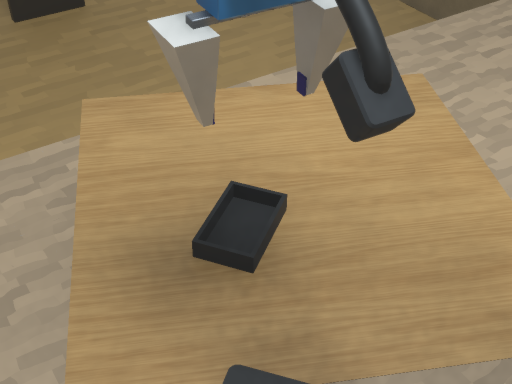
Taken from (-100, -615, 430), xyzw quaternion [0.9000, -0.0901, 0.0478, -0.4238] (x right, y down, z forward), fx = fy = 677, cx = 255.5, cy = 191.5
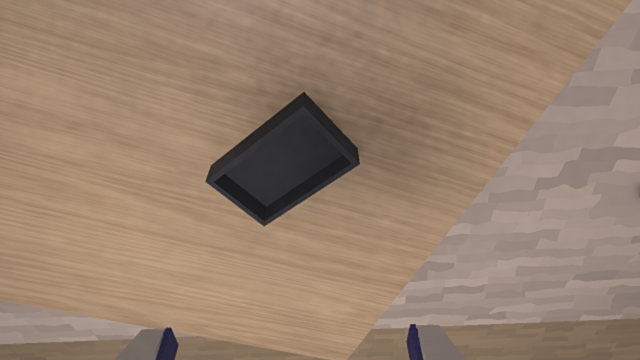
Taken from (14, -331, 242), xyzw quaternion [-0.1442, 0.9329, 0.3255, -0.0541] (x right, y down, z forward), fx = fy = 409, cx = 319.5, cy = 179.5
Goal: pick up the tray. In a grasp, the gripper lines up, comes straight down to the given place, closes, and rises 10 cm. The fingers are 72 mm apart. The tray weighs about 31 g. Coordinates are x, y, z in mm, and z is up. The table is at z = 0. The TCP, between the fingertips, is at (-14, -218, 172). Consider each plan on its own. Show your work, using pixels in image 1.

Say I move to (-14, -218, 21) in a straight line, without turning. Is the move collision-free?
Path of the gripper's tip: (257, 107) to (255, 259)
Height above the table: 172 mm to 21 mm
Nothing is in the way.
Answer: Yes

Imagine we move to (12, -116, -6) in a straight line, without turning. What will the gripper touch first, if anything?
Path of the gripper's tip: (257, 107) to (259, 203)
Height above the table: 172 mm to -6 mm
After 178 mm, a finger hits the tray at (220, 203).
Answer: The tray

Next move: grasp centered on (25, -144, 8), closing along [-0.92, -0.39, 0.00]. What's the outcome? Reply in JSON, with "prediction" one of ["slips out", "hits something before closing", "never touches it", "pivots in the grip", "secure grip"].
Open fingertips: (247, 223) and (308, 195)
Their height above the table: 8 mm
Way in: clear.
The fingers overlap it by 11 mm from their tips.
Width at the pads: 19 mm
Once gripped, the pads press on it about 20° from head-on.
Weight: about 31 g
Center of mass: (241, 226), 47 mm horizontally from the middle of where it's gripped
The pads can hold that.
Answer: {"prediction": "secure grip"}

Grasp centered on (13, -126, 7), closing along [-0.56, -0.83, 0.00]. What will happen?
Open fingertips: (249, 221) and (276, 177)
Their height above the table: 7 mm
Way in: clear.
The fingers overlap it by 12 mm from their tips.
Width at the pads: 3 mm
Once gripped, the pads press on it head-on.
Weight: about 31 g
Center of mass: (241, 226), 44 mm horizontally from the middle of where it's gripped
The pads can hold that.
Answer: It's held firmly, and lifts cleanly.

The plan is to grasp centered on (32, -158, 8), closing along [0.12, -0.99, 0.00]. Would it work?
Open fingertips: (277, 194) and (304, 243)
Their height above the table: 8 mm
Way in: clear.
The fingers overlap it by 12 mm from their tips.
They meet a corner or a slope.
That's too steep for friction to hold.
Answer: No
